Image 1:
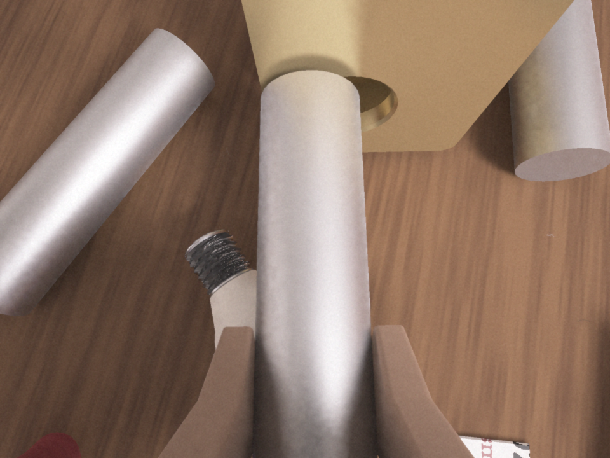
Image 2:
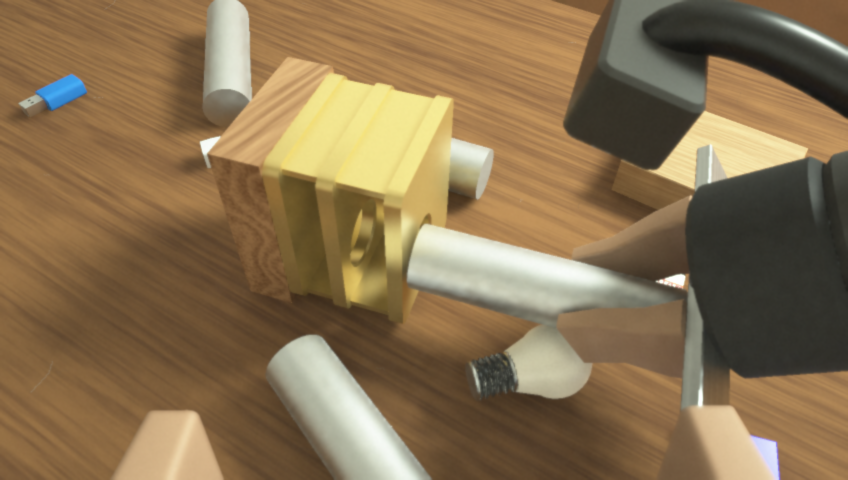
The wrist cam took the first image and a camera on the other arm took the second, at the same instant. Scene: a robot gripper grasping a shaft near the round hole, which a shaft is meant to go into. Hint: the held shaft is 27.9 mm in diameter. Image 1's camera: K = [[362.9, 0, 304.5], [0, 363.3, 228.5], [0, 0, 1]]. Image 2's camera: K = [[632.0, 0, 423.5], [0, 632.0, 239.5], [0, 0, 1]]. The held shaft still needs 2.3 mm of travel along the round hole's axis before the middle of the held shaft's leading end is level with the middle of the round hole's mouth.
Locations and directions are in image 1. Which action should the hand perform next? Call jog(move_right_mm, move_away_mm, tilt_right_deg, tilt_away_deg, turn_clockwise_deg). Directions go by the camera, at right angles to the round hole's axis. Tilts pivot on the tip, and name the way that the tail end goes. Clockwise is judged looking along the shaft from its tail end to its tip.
jog(10.3, 8.2, 0, 0, 0)
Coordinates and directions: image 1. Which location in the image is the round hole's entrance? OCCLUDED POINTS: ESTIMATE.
[345, 109]
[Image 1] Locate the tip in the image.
[309, 102]
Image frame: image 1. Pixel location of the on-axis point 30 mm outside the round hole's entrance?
[348, 203]
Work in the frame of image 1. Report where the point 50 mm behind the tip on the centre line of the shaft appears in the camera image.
[312, 279]
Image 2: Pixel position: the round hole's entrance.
[420, 247]
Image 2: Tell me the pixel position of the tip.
[418, 255]
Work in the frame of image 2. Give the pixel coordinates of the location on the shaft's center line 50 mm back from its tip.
[535, 286]
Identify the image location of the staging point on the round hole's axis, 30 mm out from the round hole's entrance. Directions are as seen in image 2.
[486, 265]
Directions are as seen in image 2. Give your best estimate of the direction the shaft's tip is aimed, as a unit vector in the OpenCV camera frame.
[-0.95, -0.24, 0.19]
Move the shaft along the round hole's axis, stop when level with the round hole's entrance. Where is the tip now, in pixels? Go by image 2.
[412, 254]
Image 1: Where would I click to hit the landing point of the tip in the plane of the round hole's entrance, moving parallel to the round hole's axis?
[309, 95]
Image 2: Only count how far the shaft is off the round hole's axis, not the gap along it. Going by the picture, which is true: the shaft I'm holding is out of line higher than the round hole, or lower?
lower
